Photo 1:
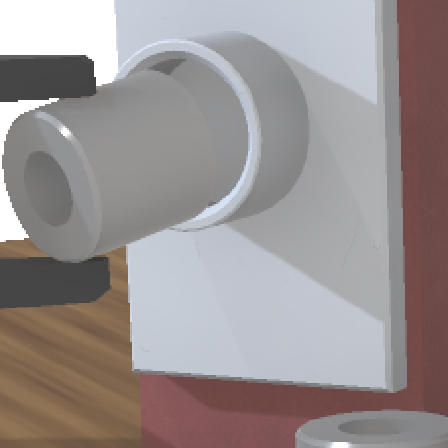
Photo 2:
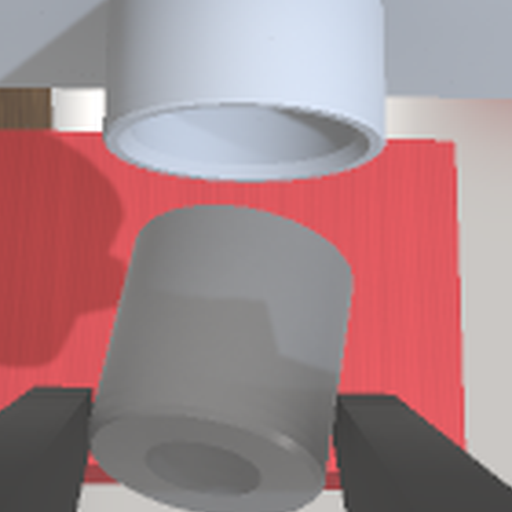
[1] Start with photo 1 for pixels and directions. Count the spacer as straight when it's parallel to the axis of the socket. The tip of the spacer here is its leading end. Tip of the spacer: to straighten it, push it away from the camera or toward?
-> Away

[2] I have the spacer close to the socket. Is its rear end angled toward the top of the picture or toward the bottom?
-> Bottom

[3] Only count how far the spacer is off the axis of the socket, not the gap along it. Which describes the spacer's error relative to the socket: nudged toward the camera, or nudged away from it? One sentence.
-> It's nudged toward the camera.
